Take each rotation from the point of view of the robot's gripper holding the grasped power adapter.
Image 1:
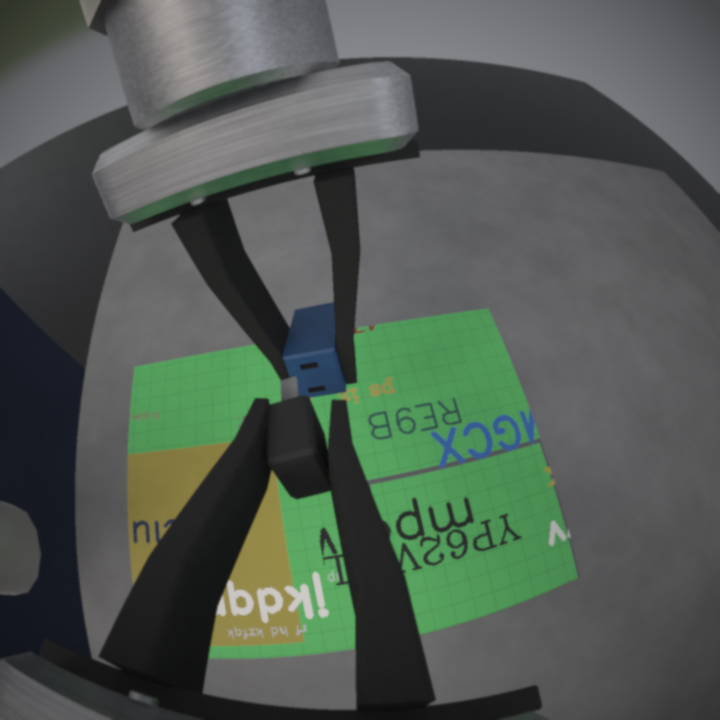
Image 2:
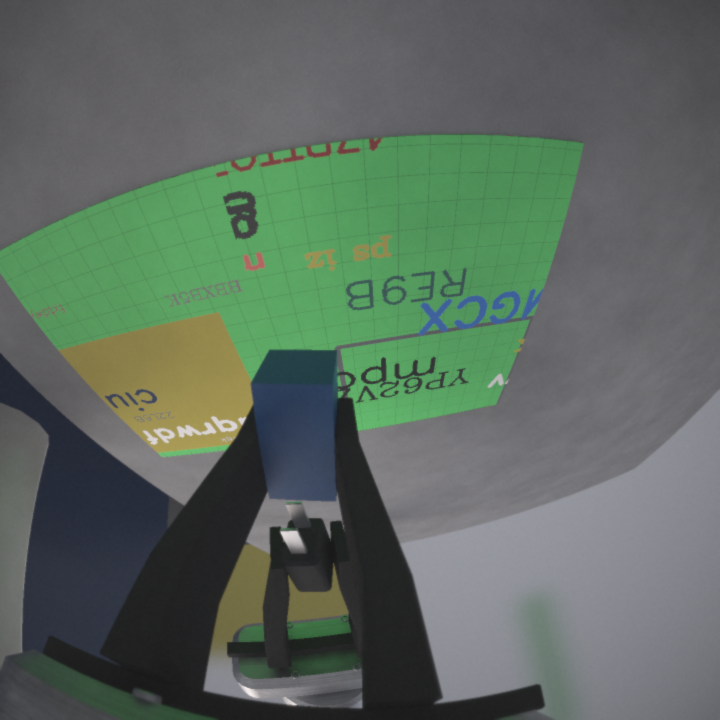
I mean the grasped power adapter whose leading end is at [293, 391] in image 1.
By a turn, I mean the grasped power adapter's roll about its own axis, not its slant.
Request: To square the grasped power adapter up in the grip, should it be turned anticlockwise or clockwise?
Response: Clockwise
